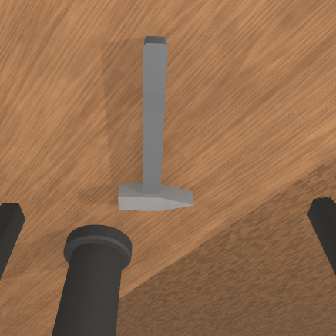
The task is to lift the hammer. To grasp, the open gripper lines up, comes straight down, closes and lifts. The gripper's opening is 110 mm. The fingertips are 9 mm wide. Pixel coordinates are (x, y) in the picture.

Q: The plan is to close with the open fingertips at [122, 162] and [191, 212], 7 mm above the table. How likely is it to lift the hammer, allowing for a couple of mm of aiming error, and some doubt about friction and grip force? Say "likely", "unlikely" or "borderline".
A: likely
